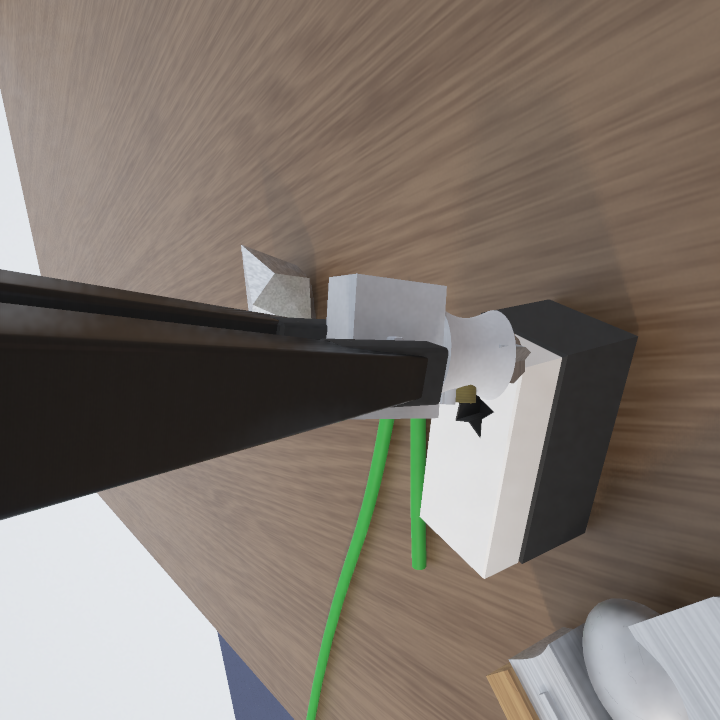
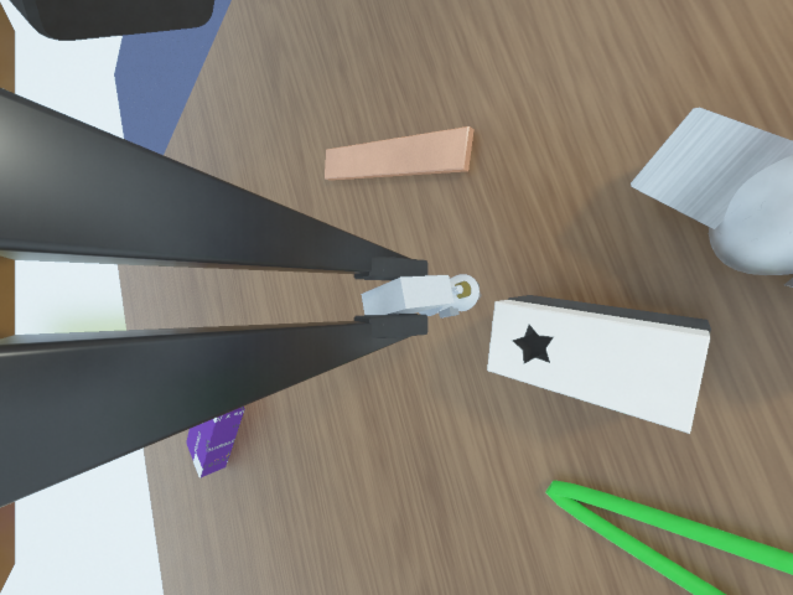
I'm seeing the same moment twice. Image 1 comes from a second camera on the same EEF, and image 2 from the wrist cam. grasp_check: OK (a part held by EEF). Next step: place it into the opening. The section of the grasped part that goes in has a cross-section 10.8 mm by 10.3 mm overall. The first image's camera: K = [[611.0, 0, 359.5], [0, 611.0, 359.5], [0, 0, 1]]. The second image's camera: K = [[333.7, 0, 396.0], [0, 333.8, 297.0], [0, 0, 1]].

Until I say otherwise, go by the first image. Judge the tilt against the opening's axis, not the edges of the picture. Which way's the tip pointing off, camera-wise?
Away from the camera.
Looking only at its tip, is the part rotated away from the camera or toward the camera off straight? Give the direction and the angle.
Away from the camera, 5°
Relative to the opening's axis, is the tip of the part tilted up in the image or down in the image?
down
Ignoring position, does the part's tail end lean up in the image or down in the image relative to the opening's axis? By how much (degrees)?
12° up
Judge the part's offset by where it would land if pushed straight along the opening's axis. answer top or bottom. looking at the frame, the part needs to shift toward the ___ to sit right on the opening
bottom
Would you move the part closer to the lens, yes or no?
No
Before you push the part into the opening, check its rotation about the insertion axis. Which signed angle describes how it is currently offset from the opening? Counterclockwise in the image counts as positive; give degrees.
+20°
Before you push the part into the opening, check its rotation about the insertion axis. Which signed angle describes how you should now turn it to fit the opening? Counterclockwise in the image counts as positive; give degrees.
-20°
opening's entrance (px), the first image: [471, 406]
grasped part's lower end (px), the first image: [518, 356]
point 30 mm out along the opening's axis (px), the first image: [353, 441]
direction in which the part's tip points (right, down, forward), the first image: [0.84, 0.04, 0.54]
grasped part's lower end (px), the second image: [475, 291]
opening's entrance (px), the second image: [533, 345]
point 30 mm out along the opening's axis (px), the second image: [491, 365]
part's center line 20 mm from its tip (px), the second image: [430, 295]
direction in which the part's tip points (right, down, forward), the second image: [0.81, -0.08, 0.58]
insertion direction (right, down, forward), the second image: [0.66, -0.06, 0.75]
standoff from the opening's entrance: 5.3 mm
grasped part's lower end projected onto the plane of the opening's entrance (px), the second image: [482, 291]
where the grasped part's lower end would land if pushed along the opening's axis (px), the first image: [538, 351]
